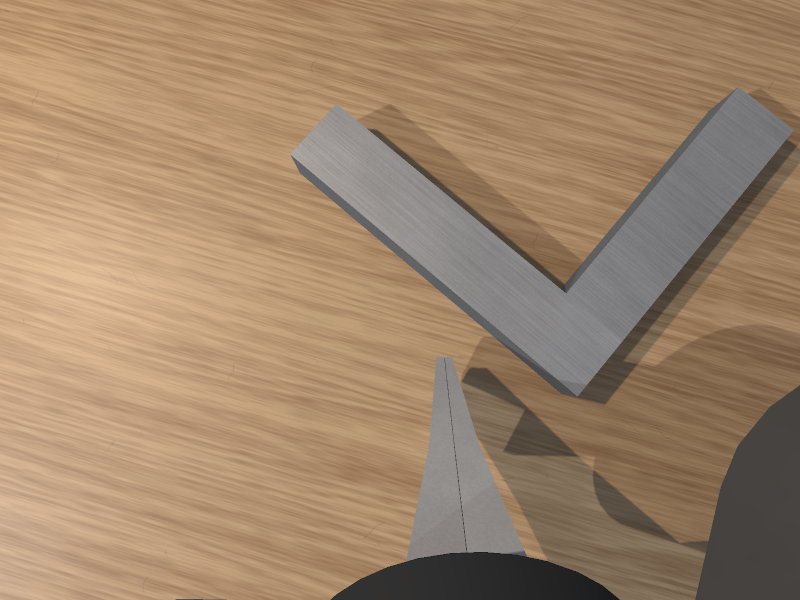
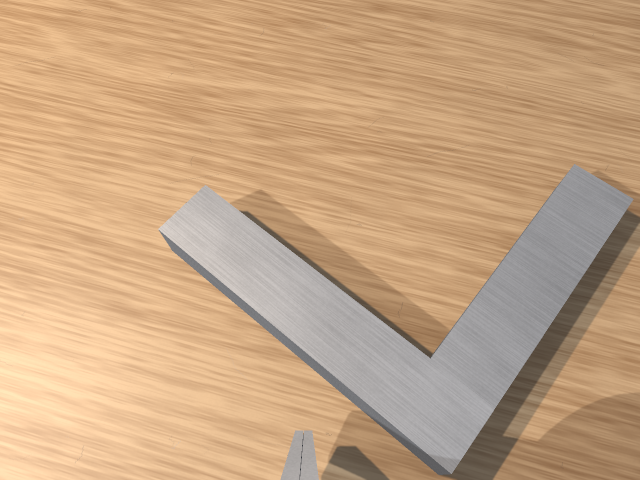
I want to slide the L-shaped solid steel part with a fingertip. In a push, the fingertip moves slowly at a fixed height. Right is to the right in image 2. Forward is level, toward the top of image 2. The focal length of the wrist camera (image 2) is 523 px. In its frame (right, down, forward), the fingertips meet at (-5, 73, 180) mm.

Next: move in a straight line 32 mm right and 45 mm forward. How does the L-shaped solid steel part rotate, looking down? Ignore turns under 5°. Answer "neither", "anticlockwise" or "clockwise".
neither

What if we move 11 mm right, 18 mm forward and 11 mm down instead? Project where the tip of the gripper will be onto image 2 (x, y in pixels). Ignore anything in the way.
(334, 401)

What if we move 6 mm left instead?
(286, 450)

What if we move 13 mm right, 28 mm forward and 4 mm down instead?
(339, 371)

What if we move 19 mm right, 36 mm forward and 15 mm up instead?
(358, 337)
